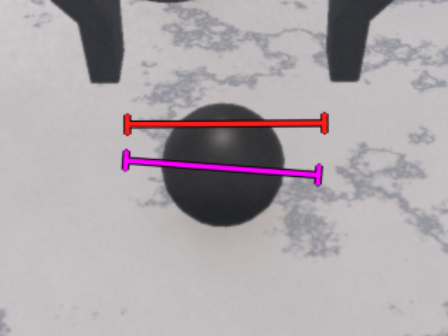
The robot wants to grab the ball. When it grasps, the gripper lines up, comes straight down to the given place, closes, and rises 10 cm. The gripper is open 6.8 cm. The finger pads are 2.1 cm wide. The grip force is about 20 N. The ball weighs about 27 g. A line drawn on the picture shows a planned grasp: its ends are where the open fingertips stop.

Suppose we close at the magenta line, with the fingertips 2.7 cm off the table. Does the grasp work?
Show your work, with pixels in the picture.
Open fingertips: [125, 160] and [318, 175]
Way in: clear.
The fingers overlap it by 1.7 cm from their tips.
Width at the pads: 4.2 cm
Once gripped, the pads press on it about 10° from head-on.
Weight: about 27 g
Center of mass: [223, 165], 0.7 cm horizontally from the middle of where it's gripped
The pads can hold that.
Answer: Yes.
